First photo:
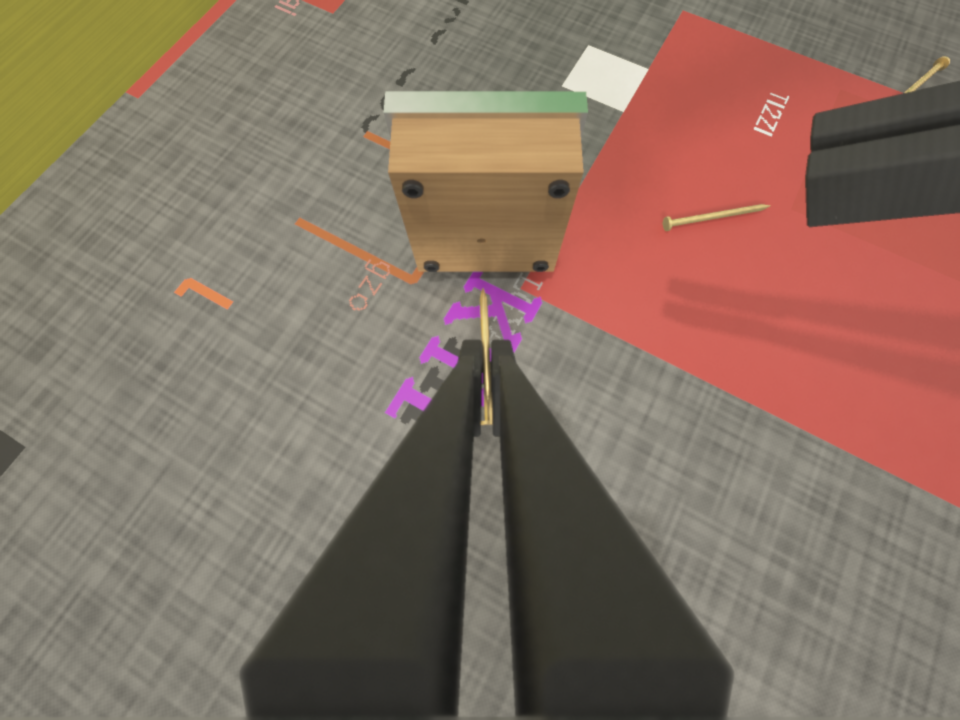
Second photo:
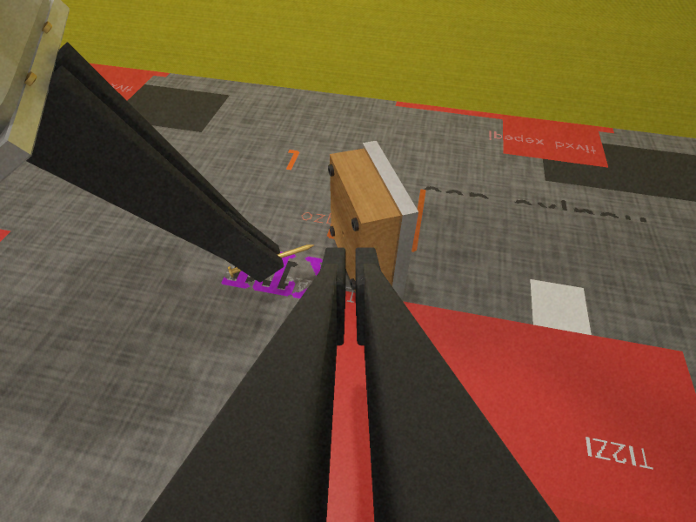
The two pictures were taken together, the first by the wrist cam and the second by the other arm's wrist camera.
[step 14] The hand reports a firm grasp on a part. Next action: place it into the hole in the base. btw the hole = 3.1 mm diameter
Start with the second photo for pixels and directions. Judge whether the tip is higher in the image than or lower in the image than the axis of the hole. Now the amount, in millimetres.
2 mm lower
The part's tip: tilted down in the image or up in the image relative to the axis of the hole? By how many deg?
6° up
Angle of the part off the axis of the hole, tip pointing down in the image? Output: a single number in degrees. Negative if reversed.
-6
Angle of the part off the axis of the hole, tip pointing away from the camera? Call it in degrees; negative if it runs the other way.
-3
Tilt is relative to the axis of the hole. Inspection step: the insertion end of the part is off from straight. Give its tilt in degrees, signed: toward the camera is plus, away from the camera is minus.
3°
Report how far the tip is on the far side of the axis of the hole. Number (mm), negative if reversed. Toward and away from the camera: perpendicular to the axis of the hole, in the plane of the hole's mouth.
+2
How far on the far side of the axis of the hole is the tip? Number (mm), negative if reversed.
+2
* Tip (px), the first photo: (482, 288)
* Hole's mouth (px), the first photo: (481, 241)
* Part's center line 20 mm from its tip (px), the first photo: (485, 348)
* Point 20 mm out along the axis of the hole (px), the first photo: (481, 297)
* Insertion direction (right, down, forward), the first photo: [0.00, -0.96, 0.29]
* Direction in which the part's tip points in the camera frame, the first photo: [-0.04, -0.98, 0.19]
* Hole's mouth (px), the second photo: (343, 234)
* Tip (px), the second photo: (314, 245)
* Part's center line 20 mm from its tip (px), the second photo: (276, 257)
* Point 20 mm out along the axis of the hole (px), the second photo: (304, 242)
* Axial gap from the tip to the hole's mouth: 15 mm
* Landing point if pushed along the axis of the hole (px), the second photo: (343, 239)
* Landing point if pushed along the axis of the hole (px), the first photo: (483, 246)
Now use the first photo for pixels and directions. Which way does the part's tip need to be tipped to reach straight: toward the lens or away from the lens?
Away from the lens, by 6°.
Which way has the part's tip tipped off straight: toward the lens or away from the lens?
Toward the lens, by 6°.
